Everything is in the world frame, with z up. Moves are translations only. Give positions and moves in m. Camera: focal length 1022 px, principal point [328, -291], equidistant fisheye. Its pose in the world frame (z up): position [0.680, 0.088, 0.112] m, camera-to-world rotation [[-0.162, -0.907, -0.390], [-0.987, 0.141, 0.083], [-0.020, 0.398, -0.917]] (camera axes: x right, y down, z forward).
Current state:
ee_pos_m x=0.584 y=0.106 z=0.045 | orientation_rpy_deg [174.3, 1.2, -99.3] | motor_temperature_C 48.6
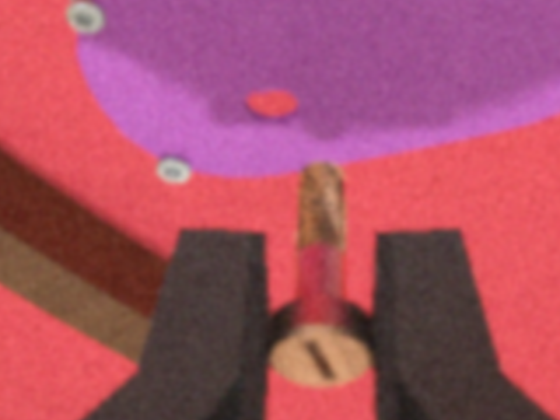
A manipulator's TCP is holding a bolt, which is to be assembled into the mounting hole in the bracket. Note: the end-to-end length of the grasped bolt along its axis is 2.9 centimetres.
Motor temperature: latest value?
48.6 C
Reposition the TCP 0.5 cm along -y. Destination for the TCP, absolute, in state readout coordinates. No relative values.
x=0.584 y=0.101 z=0.045
